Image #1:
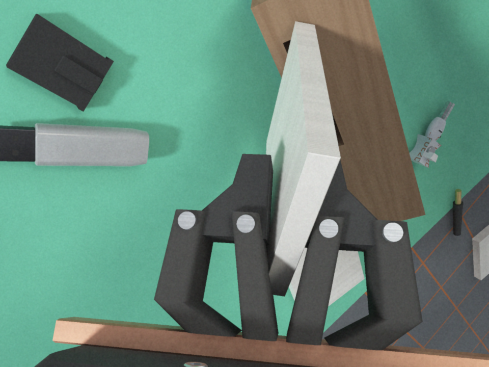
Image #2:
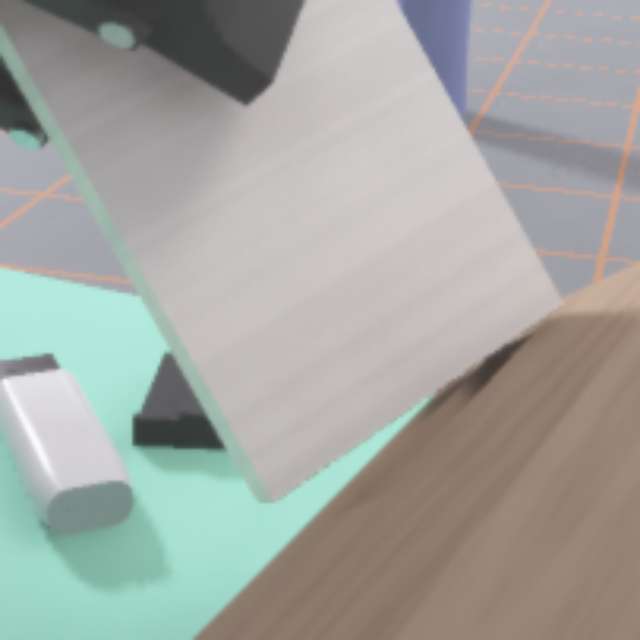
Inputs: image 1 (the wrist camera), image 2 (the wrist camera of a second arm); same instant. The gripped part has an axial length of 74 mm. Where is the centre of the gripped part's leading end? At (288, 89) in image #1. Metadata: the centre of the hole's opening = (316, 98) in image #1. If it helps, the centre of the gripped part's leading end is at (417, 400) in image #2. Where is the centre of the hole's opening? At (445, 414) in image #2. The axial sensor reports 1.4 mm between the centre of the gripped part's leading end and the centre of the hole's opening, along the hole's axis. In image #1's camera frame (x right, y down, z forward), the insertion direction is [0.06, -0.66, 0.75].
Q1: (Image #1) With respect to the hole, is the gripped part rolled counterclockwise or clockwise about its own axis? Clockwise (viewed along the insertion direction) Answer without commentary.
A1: clockwise
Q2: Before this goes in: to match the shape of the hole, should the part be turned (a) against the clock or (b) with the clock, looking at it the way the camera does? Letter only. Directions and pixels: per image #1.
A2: a
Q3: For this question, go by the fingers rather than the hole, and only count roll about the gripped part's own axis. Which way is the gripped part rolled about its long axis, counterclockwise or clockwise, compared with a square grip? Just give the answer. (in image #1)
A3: clockwise
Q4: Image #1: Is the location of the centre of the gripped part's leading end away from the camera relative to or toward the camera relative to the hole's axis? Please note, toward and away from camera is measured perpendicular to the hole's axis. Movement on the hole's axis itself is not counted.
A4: toward
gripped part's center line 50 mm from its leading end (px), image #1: (291, 173)
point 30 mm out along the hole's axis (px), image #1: (322, 143)
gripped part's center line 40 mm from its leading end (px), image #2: (269, 138)
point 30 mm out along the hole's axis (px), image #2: (328, 206)
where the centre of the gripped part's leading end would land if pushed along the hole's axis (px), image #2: (422, 408)
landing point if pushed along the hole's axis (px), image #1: (288, 87)
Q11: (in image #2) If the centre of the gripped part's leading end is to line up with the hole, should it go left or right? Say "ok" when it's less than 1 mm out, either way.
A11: right
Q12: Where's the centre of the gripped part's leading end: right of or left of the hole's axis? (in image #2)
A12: left
